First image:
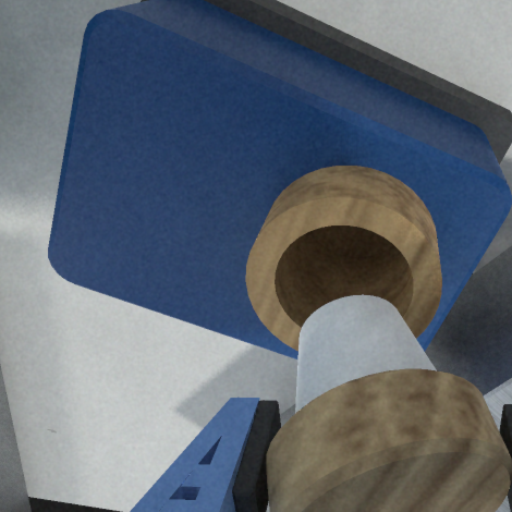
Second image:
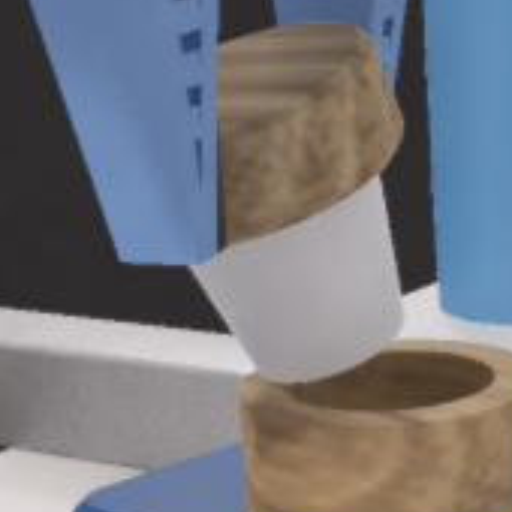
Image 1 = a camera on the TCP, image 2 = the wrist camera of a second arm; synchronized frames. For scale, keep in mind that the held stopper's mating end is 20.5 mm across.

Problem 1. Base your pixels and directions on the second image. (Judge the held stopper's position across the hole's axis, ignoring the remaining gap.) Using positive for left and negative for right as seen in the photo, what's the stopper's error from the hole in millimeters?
+5.6 mm
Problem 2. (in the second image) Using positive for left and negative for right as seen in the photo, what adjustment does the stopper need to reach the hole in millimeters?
-5.6 mm
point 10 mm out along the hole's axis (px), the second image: (383, 282)
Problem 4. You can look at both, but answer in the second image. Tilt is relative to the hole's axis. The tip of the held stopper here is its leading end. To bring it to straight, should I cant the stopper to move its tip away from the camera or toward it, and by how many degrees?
Tip toward the camera, 10°
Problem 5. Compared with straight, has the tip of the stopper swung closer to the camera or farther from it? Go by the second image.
farther
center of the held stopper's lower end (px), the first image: (351, 332)
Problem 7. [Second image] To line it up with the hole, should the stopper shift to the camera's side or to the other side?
the camera's side
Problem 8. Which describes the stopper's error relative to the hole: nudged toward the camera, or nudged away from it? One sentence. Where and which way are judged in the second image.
It's nudged away from the camera.
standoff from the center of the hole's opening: 4.1 mm
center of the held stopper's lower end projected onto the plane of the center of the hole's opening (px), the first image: (353, 316)
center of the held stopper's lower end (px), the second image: (330, 340)
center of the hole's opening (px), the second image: (388, 379)
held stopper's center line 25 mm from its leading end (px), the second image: (242, 118)
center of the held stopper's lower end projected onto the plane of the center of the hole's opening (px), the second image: (333, 379)
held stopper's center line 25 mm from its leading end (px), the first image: (393, 487)
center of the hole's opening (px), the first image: (344, 287)
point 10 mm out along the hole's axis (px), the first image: (338, 326)
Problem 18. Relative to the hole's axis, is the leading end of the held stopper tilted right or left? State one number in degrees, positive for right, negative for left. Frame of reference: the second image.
+16
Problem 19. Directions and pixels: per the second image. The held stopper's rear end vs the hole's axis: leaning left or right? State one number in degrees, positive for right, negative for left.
-16
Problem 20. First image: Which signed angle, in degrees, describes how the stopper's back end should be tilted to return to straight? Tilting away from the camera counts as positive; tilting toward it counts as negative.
-9°
